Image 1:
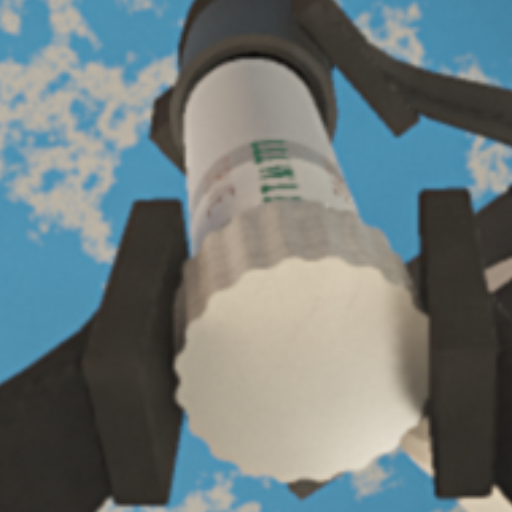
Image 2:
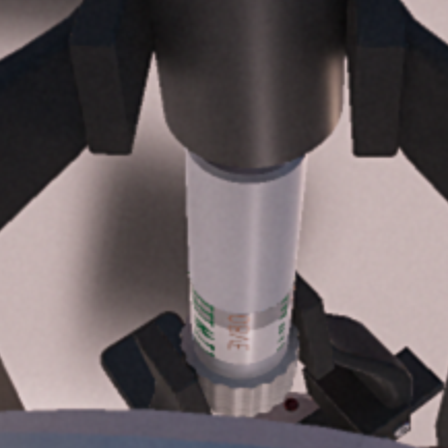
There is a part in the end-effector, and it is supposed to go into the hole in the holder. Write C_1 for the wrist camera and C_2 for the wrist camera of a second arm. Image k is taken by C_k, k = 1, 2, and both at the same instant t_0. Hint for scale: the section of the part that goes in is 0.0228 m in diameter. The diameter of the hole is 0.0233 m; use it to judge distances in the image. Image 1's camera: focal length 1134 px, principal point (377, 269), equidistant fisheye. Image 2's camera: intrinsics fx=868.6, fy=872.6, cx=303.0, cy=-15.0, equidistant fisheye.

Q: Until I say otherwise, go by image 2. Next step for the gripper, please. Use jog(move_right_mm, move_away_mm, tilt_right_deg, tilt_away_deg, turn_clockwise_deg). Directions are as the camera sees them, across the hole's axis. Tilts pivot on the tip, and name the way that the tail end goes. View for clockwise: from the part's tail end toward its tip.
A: jog(1.4, -2.8, 4, 3, 0)
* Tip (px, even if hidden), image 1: (249, 120)
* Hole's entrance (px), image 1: (253, 115)
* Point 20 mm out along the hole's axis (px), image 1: (252, 154)
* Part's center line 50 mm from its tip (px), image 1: (277, 242)
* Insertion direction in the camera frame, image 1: [-0.09, -0.45, 0.89]
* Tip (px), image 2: (247, 134)
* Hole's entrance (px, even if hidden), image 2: (252, 99)
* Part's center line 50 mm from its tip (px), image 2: (241, 293)
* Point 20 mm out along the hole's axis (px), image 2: (257, 175)
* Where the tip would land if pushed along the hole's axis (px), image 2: (244, 88)
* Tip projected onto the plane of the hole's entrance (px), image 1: (250, 99)
